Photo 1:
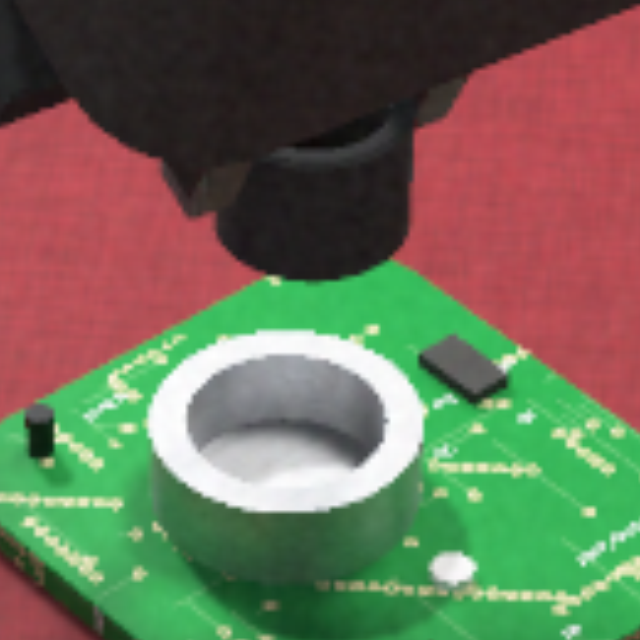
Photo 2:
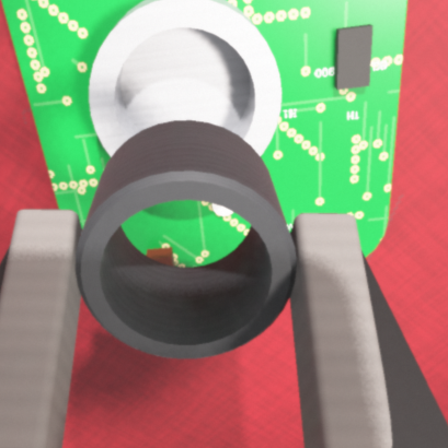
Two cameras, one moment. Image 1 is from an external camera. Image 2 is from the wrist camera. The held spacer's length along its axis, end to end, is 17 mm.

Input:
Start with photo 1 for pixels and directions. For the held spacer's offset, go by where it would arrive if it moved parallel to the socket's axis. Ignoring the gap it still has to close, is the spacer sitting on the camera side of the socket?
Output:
Yes

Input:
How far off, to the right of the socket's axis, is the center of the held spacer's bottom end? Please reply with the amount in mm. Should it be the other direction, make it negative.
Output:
2.7

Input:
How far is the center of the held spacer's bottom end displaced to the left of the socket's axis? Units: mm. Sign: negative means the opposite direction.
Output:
-2.7

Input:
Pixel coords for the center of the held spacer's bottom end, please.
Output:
(311, 219)

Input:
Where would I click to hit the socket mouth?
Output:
(286, 419)

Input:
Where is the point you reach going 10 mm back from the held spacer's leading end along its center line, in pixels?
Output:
(313, 151)

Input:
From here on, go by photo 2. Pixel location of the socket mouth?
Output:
(185, 104)

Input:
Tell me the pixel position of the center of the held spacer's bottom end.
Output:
(186, 208)

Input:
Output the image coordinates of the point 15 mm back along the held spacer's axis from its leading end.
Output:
(186, 269)

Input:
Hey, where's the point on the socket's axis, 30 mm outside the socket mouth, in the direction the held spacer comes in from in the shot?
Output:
(183, 166)

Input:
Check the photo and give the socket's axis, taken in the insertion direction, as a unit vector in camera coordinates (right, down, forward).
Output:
[0.00, -0.55, 0.84]

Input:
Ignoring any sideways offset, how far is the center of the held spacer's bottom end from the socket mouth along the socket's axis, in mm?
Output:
34.1 mm

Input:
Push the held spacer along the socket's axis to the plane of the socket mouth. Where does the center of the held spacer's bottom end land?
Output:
(187, 127)

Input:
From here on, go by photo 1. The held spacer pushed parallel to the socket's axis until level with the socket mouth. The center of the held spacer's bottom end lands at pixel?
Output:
(307, 437)
